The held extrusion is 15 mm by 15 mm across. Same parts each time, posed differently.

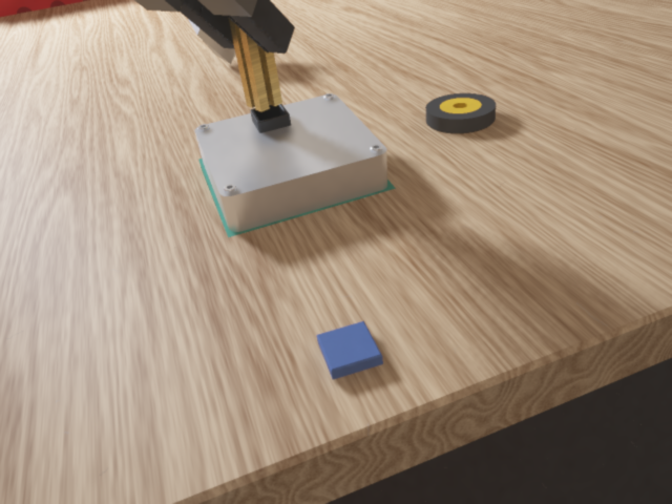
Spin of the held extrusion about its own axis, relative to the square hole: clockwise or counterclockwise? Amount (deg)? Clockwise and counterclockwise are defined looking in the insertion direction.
20° counterclockwise
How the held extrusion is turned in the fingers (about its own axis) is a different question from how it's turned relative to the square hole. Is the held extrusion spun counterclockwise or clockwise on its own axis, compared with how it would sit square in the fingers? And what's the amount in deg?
18° clockwise
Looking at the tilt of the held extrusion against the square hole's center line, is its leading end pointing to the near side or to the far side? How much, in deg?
5° to the near side
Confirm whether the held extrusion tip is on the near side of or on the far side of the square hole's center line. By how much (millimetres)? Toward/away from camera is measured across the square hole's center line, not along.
1.7 mm to the far side
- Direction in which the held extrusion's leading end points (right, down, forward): [0.12, 0.81, 0.57]

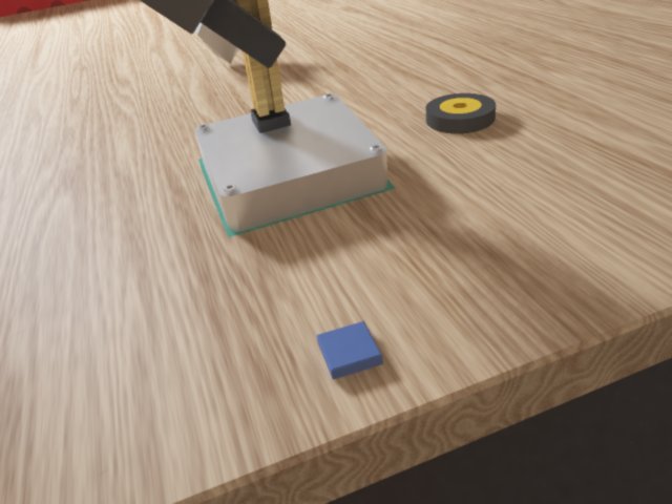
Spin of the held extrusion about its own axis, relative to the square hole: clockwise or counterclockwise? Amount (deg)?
0°
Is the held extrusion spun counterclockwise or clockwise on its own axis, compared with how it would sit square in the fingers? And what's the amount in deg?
0°
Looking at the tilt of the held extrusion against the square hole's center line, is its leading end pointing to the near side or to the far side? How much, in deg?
0°
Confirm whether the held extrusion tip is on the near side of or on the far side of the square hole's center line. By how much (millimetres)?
0.0 mm
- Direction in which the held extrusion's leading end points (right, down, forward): [0.09, 0.76, 0.64]

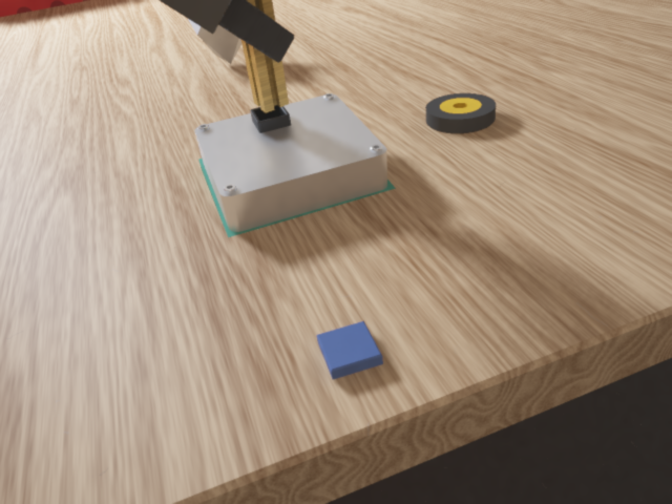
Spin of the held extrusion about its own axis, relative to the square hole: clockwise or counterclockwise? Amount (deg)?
11° counterclockwise
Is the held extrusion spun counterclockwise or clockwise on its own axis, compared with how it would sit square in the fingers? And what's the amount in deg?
2° clockwise
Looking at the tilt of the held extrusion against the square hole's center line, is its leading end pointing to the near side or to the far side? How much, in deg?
2° to the far side
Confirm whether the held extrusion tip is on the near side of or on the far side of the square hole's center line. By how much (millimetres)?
0.7 mm to the near side
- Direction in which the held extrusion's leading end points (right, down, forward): [0.10, 0.74, 0.66]

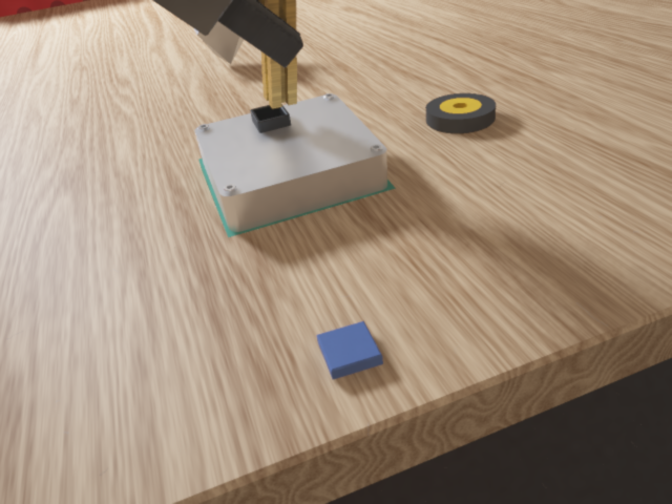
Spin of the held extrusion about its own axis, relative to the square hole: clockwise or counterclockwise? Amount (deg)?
4° counterclockwise
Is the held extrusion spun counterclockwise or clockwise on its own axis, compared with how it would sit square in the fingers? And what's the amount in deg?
12° counterclockwise
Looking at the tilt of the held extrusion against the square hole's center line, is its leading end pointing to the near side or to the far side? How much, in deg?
3° to the far side
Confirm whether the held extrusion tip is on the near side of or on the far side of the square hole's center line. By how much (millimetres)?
1.3 mm to the far side
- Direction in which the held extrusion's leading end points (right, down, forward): [-0.03, 0.74, 0.67]

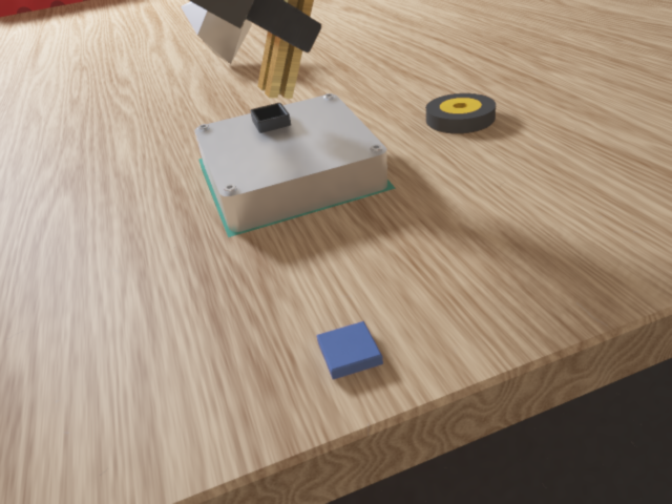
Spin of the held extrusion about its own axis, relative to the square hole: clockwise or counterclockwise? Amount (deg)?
10° counterclockwise
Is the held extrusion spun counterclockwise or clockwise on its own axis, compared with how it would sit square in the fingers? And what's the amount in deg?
1° counterclockwise
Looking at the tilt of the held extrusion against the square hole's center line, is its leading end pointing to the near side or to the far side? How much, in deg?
2° to the near side
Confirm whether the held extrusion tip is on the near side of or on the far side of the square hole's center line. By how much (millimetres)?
0.7 mm to the far side
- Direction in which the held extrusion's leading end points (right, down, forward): [-0.25, 0.79, 0.56]

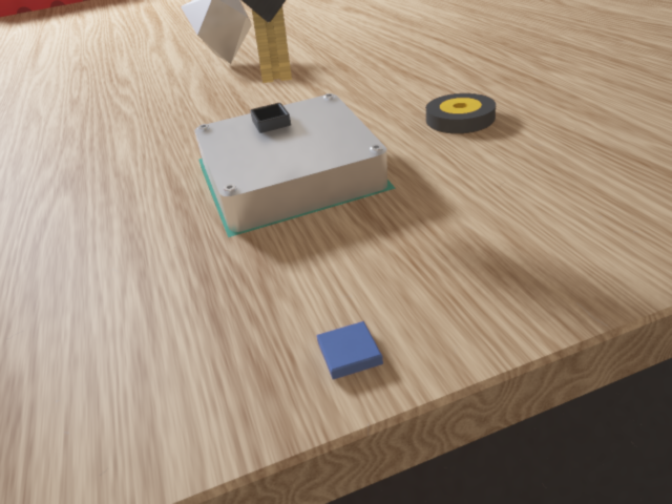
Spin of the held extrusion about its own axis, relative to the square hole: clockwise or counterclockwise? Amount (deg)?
13° clockwise
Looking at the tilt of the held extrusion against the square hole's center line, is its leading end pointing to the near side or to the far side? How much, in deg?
7° to the near side
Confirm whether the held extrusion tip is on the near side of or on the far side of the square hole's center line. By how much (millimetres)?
18.7 mm to the near side
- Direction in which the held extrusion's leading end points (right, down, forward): [0.09, 0.84, 0.54]

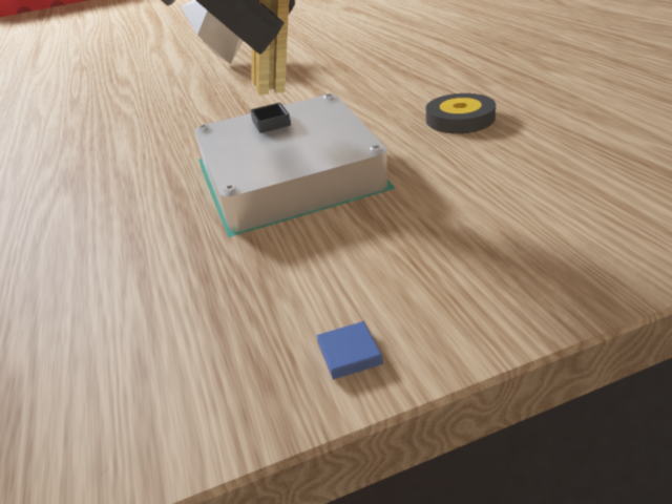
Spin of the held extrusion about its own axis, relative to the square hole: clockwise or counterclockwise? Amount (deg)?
0°
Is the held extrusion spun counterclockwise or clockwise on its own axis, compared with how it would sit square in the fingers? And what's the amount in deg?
30° counterclockwise
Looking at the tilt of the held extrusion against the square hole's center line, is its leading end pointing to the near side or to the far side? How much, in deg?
10° to the far side
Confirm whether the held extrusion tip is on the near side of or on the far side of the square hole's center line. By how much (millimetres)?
0.7 mm to the far side
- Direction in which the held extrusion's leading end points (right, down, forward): [-0.10, 0.66, 0.74]

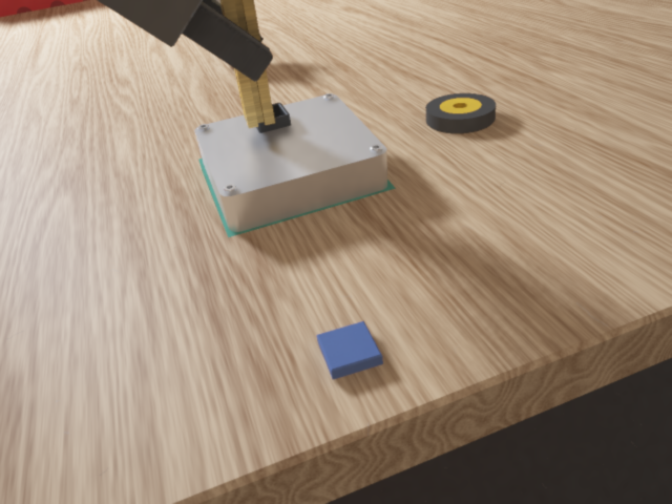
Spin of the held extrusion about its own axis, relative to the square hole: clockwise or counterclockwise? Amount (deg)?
4° clockwise
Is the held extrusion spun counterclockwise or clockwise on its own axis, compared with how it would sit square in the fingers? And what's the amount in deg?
0°
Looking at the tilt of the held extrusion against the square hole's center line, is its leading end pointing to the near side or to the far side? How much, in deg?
0°
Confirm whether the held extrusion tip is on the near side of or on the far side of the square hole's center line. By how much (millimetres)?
8.6 mm to the near side
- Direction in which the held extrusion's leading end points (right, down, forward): [0.09, 0.76, 0.64]
